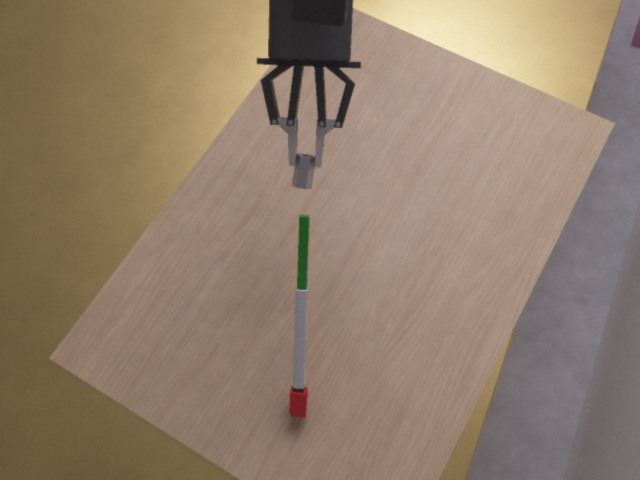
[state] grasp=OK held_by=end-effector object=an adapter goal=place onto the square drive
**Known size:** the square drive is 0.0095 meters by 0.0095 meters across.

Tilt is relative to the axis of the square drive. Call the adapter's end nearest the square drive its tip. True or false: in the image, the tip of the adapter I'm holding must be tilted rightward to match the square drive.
True
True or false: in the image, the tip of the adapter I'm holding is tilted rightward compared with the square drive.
False
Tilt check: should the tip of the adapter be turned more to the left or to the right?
right
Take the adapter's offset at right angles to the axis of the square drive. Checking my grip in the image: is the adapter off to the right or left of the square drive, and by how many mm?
Left, 3.7 mm
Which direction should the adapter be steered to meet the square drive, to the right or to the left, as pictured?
It should be steered to the right.
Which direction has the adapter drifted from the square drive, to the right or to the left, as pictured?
It has drifted to the left.
